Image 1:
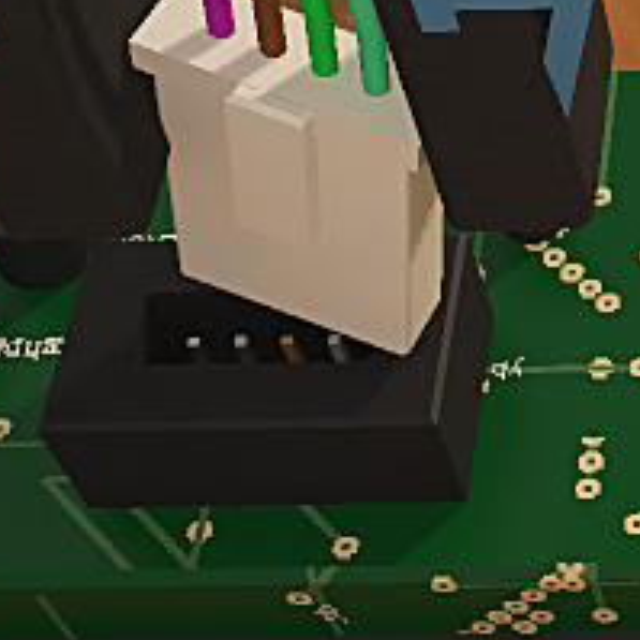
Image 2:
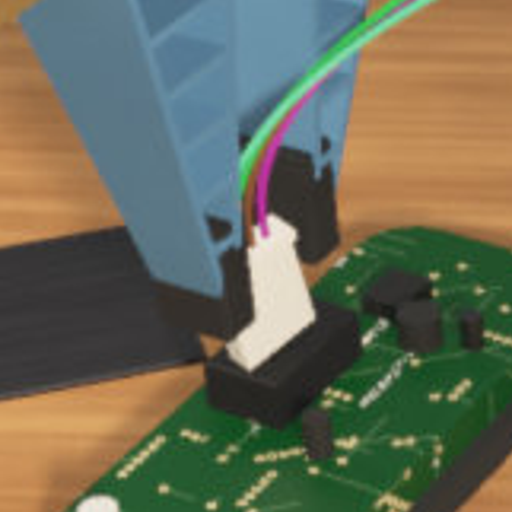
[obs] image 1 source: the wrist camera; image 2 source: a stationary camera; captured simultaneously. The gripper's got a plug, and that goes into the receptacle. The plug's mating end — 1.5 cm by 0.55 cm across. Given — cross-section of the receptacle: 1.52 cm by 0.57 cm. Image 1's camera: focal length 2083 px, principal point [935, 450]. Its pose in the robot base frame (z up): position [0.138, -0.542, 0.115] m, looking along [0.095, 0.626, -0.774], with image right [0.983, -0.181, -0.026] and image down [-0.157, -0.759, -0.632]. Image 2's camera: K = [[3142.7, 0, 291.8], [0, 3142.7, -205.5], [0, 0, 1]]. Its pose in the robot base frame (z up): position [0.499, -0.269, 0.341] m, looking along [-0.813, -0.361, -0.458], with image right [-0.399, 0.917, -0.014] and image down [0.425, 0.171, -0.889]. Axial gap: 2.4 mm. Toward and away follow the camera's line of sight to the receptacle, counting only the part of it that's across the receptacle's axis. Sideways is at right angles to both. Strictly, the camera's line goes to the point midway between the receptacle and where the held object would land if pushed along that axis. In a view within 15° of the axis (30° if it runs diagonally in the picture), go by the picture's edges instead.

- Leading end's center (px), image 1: [312, 285]
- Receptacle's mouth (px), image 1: [256, 326]
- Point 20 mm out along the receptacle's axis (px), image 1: [148, 106]
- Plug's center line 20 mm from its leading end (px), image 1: [299, 62]
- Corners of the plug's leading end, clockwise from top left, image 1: [220, 213], [443, 295], [406, 360], [177, 275]
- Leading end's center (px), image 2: [273, 337]
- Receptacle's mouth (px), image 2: [281, 335]
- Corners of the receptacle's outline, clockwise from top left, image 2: [241, 354], [292, 308], [320, 316], [269, 363]
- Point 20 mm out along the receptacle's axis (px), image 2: [270, 234]
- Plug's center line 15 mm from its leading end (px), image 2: [252, 274]
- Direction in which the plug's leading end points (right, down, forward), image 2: [0.22, 0.79, 0.57]
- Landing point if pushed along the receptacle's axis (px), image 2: [274, 349]
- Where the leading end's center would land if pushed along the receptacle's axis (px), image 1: [322, 308]

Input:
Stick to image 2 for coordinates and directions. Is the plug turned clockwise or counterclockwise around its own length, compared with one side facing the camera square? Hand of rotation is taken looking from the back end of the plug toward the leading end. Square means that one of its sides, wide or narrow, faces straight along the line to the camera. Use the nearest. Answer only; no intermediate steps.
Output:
Counterclockwise

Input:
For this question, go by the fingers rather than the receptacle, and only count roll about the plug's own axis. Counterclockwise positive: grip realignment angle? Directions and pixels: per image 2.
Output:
+17°

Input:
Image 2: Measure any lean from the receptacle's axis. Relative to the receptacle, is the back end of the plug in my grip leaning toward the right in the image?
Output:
No

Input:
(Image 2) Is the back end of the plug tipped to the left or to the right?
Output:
left

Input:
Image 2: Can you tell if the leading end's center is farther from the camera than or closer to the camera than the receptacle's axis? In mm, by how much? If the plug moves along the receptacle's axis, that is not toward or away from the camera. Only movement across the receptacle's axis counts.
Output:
Closer, 3.9 mm

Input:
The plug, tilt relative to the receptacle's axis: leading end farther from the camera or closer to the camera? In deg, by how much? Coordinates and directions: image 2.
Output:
Farther, 11°

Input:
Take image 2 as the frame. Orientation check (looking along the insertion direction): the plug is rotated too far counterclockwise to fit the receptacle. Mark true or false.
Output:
False

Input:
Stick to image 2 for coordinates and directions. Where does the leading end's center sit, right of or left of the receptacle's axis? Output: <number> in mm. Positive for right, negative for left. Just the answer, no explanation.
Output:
-1.4

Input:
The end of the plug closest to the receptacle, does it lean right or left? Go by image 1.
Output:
It leans left.
